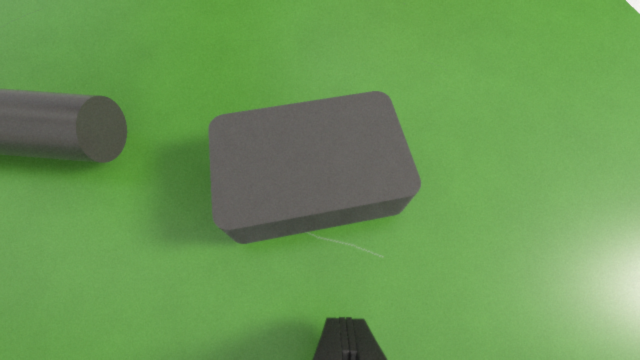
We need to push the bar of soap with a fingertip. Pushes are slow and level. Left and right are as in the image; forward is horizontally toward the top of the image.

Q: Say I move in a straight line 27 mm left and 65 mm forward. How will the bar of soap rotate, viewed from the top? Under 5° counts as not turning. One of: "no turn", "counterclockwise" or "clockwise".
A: clockwise

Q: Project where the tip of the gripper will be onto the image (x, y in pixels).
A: [282, 177]

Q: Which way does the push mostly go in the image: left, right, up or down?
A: up
